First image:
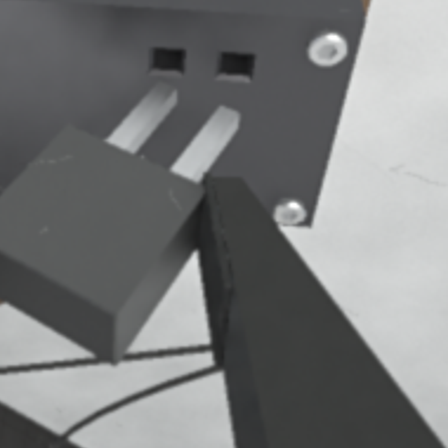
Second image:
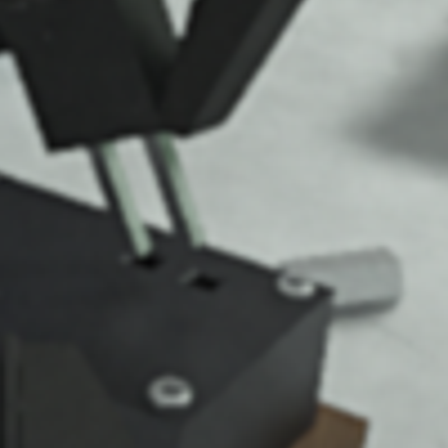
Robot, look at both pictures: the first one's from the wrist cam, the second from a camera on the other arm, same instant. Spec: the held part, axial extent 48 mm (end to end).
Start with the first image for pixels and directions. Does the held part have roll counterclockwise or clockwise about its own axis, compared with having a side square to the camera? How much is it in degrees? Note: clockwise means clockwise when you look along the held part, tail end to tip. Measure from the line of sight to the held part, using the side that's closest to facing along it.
counterclockwise, 23.5°
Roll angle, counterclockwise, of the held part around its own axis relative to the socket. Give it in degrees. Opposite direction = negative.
0.0
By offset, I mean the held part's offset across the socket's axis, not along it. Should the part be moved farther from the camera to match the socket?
No
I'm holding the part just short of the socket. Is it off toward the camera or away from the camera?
It's off away from the camera.
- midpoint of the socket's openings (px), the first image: (200, 64)
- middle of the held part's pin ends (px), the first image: (198, 104)
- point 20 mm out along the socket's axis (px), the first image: (198, 143)
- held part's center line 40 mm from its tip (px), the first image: (70, 261)
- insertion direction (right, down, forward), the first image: [0.14, -0.66, 0.74]
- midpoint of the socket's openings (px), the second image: (174, 268)
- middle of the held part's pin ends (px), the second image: (164, 248)
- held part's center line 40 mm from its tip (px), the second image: (87, 29)
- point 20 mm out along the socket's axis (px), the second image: (183, 166)
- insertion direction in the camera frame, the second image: [0.00, 0.89, 0.45]
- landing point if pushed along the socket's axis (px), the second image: (162, 278)
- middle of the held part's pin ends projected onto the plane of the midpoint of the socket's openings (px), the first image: (198, 82)
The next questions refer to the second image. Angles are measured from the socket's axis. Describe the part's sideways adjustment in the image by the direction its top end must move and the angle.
Right, 23.1°
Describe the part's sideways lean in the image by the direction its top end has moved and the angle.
Left, 23.1°
